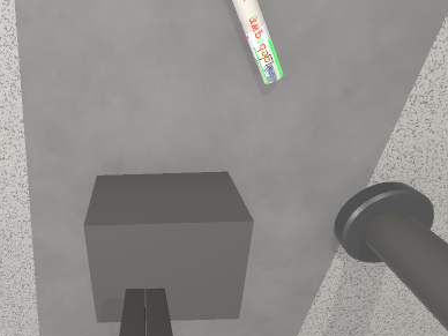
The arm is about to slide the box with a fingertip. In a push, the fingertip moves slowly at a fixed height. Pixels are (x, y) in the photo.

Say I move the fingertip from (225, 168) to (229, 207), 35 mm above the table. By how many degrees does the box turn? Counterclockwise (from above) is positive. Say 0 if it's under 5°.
-18
